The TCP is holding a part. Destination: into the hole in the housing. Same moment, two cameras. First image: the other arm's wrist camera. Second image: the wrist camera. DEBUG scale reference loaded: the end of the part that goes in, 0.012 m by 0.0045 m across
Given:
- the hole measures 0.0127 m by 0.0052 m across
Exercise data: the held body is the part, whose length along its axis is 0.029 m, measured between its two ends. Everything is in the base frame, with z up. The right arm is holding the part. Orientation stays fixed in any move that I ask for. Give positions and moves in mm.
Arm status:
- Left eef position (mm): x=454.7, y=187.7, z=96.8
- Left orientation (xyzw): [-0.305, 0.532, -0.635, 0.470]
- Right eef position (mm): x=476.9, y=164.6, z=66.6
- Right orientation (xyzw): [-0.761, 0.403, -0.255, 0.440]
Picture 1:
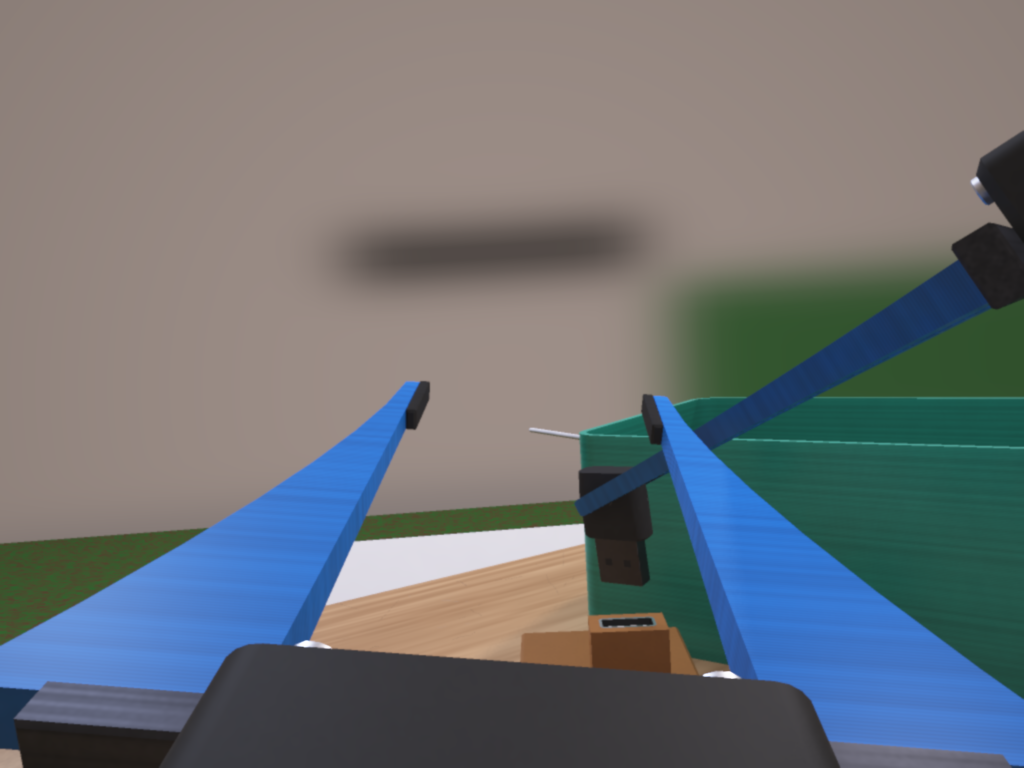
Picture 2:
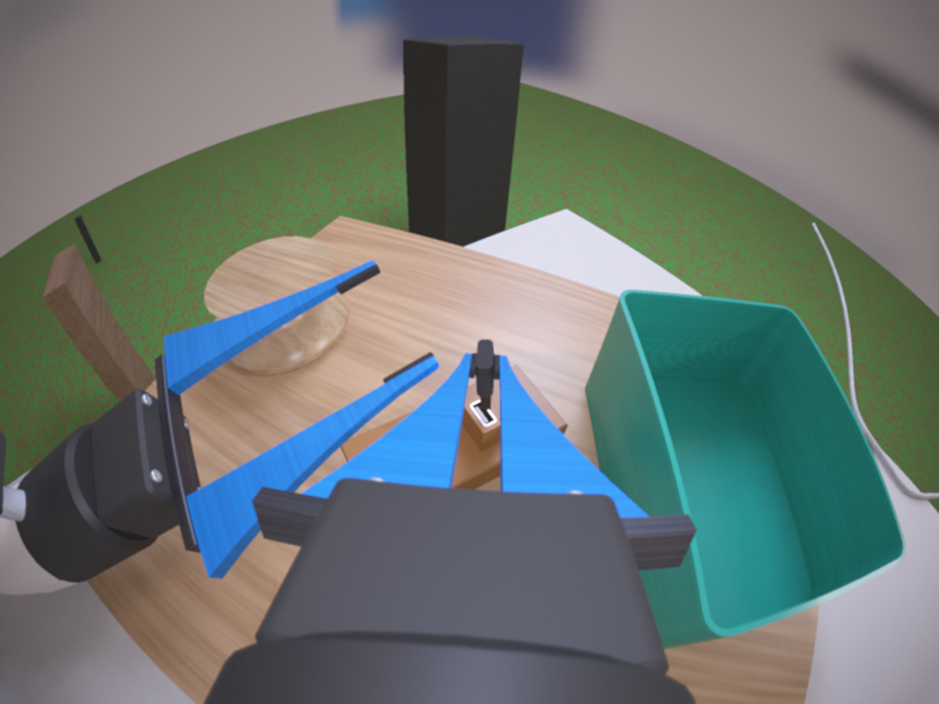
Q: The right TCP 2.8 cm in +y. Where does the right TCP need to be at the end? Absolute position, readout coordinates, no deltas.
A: x=476.9, y=192.6, z=66.6
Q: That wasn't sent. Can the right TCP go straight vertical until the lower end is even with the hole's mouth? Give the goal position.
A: x=476.9, y=164.6, z=56.2
